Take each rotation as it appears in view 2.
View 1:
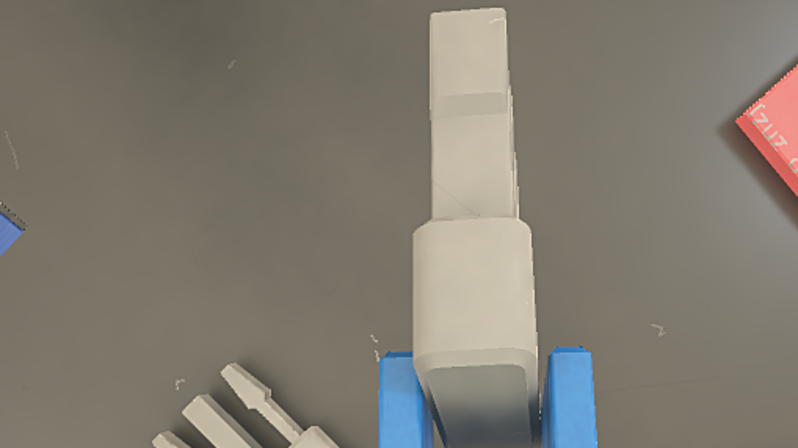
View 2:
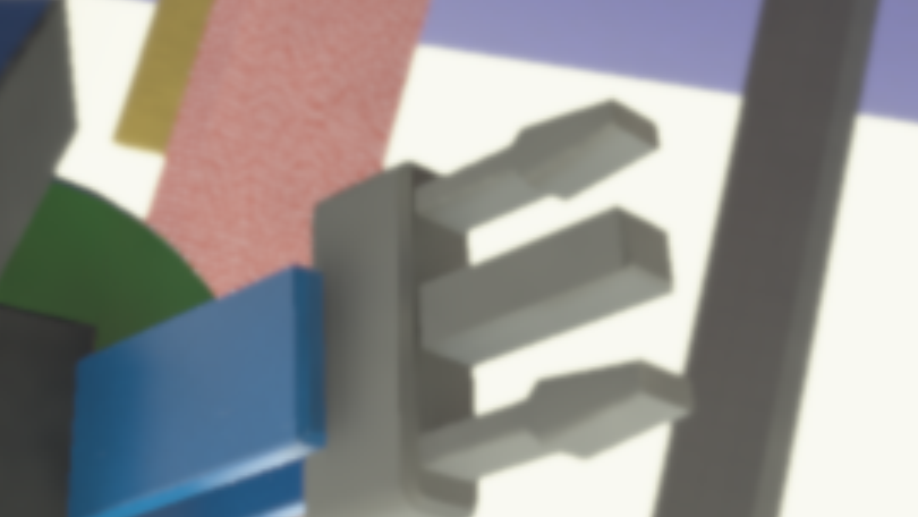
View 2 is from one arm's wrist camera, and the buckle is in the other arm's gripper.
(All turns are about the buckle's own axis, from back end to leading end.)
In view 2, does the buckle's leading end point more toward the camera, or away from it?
toward
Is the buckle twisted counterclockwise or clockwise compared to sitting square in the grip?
clockwise
